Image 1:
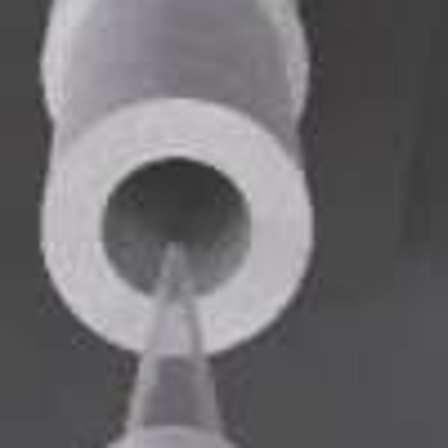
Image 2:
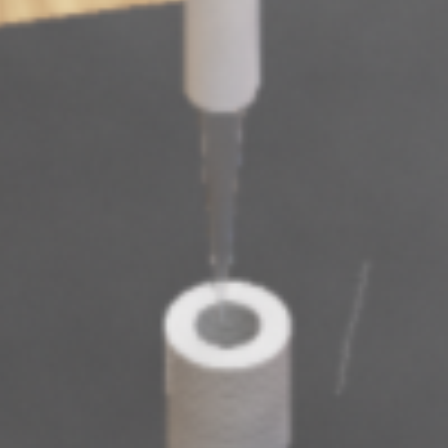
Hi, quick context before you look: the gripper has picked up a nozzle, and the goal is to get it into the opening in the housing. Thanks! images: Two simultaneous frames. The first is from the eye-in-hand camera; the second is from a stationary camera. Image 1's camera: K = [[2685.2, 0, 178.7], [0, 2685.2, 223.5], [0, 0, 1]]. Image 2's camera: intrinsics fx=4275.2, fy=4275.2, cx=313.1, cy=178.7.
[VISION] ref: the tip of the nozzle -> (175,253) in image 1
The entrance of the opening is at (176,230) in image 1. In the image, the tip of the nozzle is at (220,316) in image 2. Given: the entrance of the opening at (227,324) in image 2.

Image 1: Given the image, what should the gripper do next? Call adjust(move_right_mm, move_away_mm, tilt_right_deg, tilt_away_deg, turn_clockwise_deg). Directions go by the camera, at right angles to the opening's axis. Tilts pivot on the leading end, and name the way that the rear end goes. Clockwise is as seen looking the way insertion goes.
adjust(0.1, -1.3, 0, 0, 0)
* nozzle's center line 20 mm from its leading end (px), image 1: (174,350)
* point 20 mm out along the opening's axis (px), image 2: (228,229)
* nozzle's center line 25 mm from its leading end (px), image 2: (220,195)
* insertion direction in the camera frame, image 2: [-0.02, 0.74, 0.67]
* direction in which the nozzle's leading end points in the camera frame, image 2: [-0.02, 0.75, 0.66]
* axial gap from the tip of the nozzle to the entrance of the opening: 1.2 mm
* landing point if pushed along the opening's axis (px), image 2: (220,321)
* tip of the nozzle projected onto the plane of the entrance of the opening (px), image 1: (175,248)
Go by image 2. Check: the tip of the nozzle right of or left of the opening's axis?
left
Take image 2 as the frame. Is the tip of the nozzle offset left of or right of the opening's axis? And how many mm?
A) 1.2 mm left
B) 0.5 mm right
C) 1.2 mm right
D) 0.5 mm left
A
